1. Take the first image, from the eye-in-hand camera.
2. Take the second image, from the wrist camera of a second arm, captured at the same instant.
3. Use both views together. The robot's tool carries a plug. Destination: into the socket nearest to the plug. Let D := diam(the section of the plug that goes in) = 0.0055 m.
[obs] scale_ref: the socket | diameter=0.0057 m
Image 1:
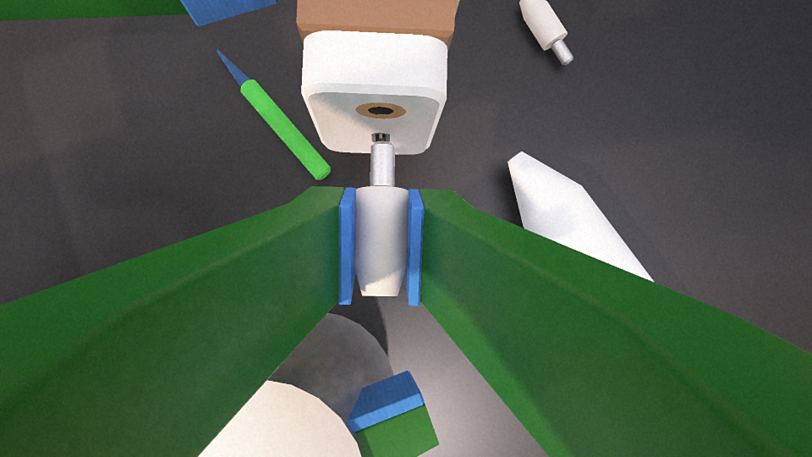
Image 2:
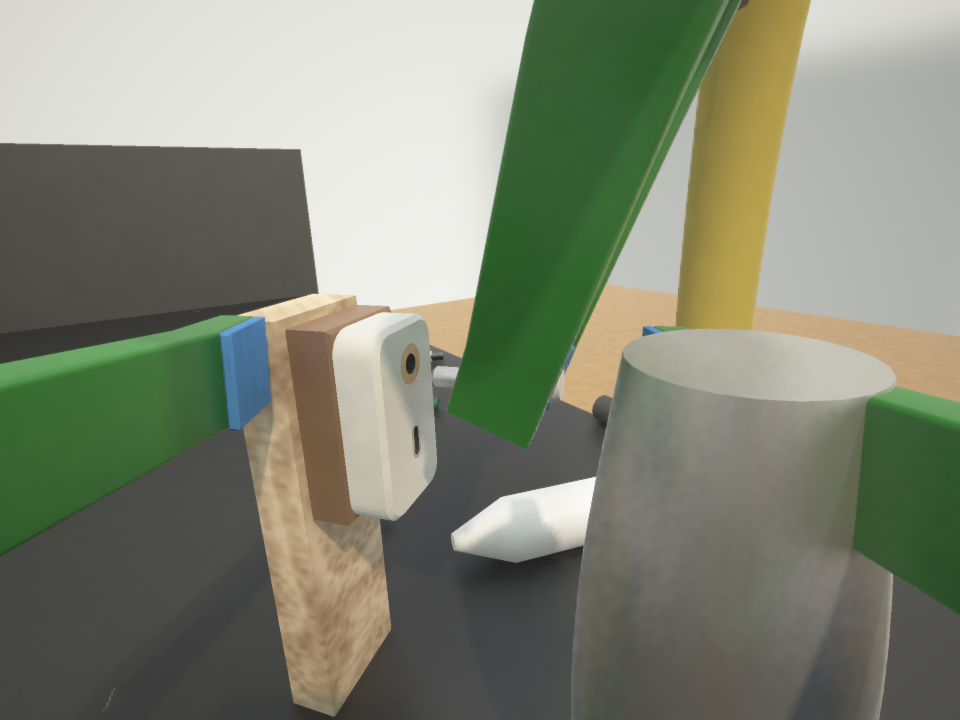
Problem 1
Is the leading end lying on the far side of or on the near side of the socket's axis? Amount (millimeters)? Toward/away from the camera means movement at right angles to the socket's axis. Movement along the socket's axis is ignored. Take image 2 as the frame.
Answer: far side, 2 mm
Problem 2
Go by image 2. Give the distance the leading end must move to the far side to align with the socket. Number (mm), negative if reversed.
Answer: -2
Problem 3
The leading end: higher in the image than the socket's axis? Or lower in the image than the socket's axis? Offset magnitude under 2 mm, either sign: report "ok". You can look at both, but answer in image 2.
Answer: lower
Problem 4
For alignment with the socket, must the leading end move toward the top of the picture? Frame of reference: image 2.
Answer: yes
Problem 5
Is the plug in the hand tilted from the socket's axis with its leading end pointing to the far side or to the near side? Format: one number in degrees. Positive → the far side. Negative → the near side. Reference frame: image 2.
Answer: 0
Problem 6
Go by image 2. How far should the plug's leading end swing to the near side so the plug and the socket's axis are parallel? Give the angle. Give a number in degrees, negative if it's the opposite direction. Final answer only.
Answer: 0
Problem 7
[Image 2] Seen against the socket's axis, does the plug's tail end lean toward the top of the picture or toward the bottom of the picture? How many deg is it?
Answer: up, 1°
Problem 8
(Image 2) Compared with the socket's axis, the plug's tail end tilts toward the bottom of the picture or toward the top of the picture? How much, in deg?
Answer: up, 1°
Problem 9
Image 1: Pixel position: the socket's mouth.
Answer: x=380, y=110
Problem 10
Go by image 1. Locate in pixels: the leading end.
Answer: x=383, y=143
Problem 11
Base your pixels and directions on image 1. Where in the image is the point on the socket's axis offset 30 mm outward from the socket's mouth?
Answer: x=376, y=245
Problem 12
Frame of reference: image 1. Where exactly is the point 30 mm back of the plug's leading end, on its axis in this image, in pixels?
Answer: x=380, y=276
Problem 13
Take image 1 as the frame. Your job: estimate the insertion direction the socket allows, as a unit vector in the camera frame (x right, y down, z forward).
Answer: [0.03, -0.99, 0.10]
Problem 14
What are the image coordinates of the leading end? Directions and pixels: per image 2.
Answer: x=434, y=376
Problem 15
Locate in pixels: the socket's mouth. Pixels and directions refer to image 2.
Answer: x=410, y=363
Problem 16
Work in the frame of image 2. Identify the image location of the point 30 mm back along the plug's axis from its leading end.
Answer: x=544, y=383
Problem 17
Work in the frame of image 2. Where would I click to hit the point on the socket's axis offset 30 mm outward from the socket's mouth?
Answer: x=518, y=372
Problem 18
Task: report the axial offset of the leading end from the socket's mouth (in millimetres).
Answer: 7 mm
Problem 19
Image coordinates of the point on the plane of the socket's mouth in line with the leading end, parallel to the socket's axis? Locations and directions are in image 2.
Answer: x=412, y=374
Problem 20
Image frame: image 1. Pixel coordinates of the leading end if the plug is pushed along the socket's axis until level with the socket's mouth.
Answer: x=383, y=115
